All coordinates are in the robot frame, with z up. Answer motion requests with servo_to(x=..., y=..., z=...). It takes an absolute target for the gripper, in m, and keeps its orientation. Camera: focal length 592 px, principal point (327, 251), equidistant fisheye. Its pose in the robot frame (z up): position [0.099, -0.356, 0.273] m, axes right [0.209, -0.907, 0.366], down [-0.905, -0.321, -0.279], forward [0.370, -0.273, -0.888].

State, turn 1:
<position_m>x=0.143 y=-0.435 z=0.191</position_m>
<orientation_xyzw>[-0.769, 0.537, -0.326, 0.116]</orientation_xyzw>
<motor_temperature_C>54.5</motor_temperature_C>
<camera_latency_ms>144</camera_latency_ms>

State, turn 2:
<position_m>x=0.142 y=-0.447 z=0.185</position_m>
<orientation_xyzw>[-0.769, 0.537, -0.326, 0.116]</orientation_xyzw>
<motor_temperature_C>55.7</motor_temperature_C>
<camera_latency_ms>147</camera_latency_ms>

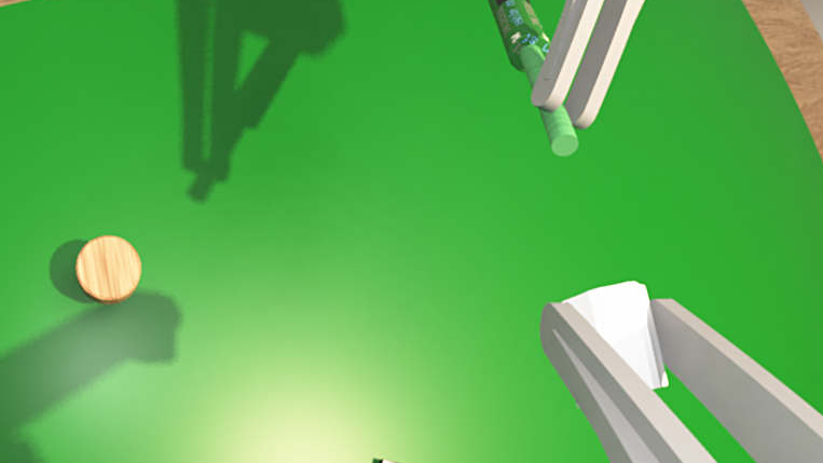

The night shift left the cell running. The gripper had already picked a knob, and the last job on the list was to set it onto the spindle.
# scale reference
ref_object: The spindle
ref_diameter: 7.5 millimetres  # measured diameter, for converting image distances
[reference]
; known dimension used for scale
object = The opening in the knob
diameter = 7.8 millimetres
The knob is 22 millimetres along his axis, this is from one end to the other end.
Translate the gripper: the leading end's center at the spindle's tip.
servo_to(x=0.188, y=-0.447, z=0.172)
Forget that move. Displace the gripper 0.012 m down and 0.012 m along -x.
servo_to(x=0.130, y=-0.447, z=0.173)
